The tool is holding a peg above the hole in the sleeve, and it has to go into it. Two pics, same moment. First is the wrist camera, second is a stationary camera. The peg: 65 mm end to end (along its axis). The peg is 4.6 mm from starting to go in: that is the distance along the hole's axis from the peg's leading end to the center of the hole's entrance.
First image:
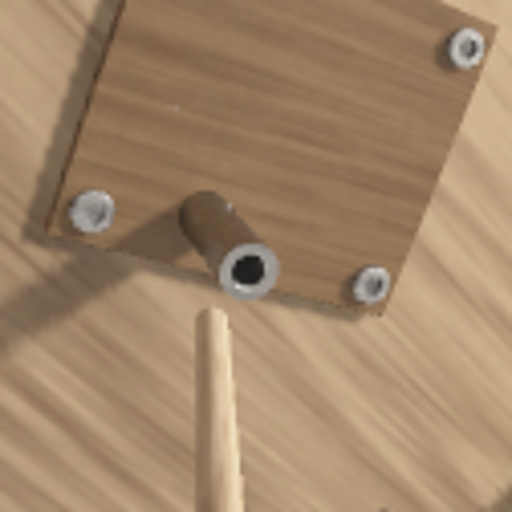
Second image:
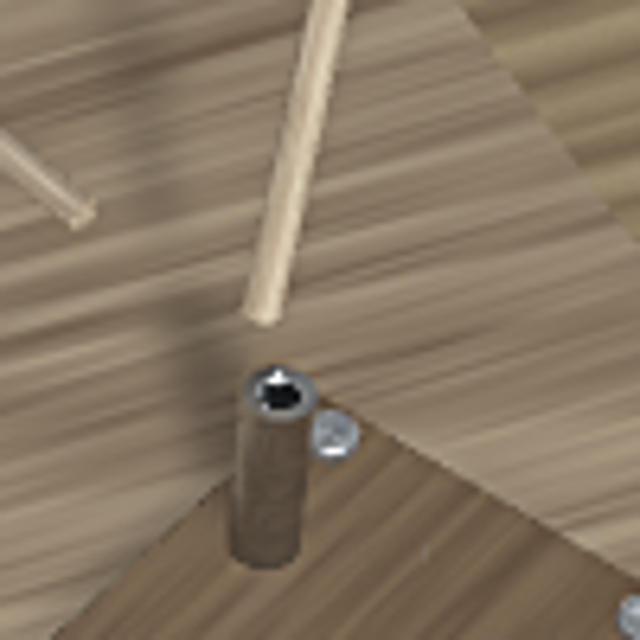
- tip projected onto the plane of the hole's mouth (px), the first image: [202, 308]
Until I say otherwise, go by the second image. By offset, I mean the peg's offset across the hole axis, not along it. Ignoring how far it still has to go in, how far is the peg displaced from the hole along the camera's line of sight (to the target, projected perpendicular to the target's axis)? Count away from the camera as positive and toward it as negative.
+7.2 mm
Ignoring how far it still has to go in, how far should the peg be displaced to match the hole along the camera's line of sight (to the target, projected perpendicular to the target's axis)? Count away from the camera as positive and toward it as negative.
-7.2 mm
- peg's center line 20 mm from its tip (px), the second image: [295, 153]
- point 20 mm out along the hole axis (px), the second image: [294, 259]
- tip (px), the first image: [211, 322]
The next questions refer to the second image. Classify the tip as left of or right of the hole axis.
left
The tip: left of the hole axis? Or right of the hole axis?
left
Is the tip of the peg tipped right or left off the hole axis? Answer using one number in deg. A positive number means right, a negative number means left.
-5
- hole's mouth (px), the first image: [249, 272]
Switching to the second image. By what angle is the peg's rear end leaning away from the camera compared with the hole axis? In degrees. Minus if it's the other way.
14
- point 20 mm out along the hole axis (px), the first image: [301, 336]
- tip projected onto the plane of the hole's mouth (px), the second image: [257, 342]
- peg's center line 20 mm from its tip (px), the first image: [214, 393]
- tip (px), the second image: [260, 312]
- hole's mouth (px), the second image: [279, 392]
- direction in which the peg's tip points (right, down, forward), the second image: [-0.12, 0.82, 0.56]
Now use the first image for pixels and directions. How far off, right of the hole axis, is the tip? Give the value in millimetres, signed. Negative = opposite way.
-6.6
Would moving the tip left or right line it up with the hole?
right
